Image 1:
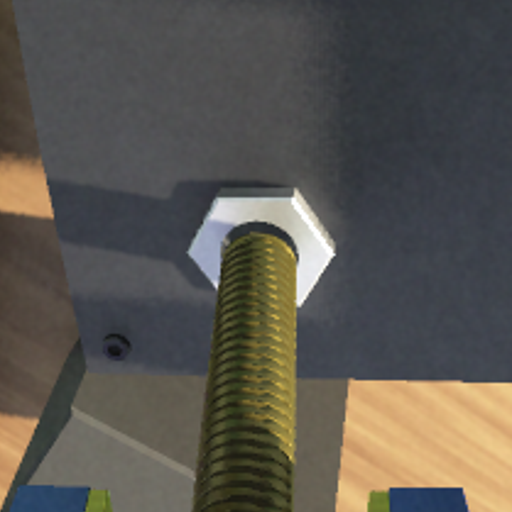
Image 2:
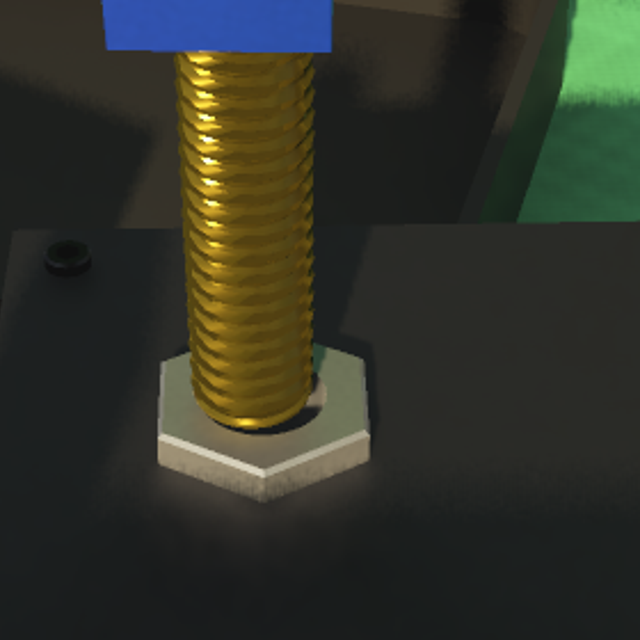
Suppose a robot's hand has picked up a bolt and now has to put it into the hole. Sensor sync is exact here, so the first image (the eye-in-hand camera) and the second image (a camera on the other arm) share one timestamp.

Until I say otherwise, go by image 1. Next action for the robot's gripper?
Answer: Tilt the bolt's back end 6° left, pivoting on its leading end. Move the bolt 0.8 mm to the near side. Then push it straight in.
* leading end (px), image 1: (258, 262)
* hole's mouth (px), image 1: (259, 255)
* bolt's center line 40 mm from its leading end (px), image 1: (244, 481)
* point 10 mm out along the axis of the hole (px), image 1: (248, 298)
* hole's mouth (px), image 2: (263, 394)
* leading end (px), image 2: (252, 388)
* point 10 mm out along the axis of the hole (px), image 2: (261, 294)
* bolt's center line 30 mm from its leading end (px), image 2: (244, 87)
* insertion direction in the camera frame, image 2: [0.00, 0.84, 0.55]
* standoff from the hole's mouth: 0.6 mm
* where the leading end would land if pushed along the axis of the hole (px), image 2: (252, 394)
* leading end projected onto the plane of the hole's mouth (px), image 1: (259, 260)
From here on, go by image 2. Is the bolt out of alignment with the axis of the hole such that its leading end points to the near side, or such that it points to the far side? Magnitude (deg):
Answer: far side, 6°
